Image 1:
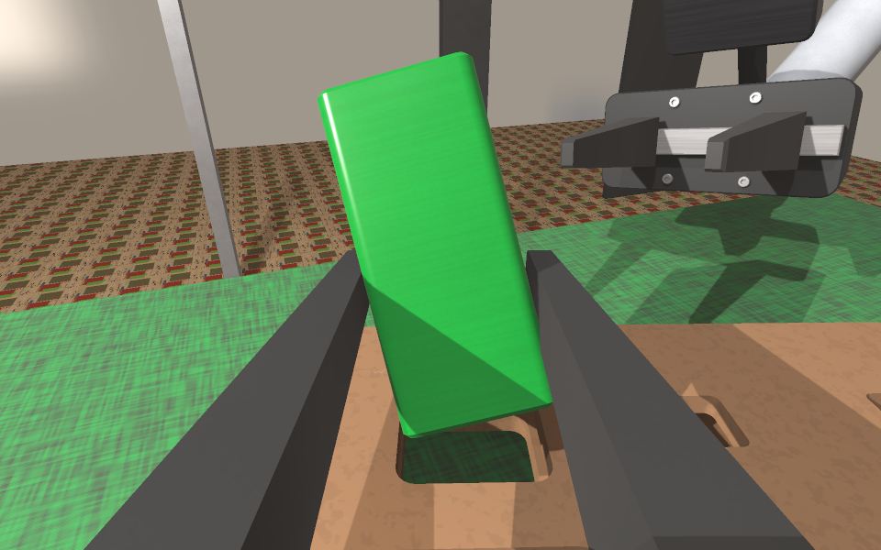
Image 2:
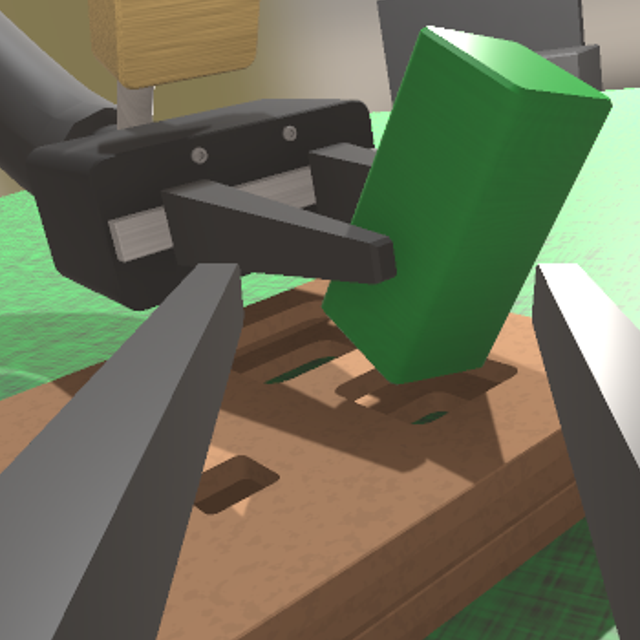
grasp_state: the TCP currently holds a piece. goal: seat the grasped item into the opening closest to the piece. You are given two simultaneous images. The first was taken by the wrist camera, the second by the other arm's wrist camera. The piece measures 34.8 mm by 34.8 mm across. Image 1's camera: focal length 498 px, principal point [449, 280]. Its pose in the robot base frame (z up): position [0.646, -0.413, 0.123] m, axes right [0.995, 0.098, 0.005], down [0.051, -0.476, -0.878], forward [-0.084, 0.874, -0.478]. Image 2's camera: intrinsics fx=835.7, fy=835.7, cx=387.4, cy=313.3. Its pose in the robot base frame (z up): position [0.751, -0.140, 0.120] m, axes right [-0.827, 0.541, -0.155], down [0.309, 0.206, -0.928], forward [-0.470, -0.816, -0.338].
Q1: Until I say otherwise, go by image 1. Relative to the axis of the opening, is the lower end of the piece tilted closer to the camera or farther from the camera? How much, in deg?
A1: 26 degrees closer
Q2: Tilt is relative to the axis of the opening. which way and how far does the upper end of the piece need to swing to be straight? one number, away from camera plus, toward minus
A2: -26°
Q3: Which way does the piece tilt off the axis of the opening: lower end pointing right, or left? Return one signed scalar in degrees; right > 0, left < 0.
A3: 16
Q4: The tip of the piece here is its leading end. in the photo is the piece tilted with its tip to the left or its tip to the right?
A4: right
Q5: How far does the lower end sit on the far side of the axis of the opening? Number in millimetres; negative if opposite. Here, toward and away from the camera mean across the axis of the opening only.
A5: -4.7
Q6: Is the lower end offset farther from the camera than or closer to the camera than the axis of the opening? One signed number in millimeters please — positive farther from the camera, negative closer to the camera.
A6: -4.7
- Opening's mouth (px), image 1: [470, 423]
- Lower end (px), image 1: [480, 401]
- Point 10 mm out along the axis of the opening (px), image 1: [471, 394]
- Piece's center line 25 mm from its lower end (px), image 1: [455, 304]
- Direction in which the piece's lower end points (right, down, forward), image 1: [0.25, 0.97, 0.03]
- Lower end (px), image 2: [401, 338]
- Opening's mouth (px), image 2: [425, 380]
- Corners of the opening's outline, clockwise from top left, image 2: [327, 390], [428, 341], [525, 369], [420, 428]
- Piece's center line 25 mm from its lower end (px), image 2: [434, 260]
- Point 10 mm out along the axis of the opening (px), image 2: [419, 346]
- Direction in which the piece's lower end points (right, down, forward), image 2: [-0.33, 0.81, 0.49]
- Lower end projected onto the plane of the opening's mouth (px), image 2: [408, 378]
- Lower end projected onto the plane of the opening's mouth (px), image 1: [478, 437]
